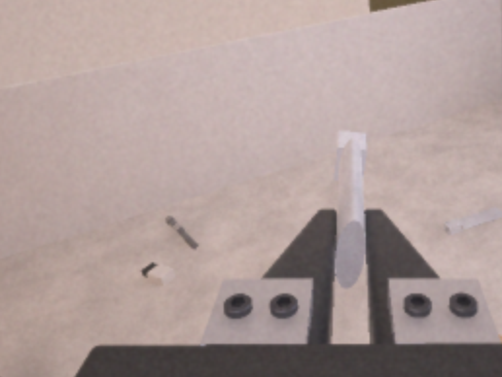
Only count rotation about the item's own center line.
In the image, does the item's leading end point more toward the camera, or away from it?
away
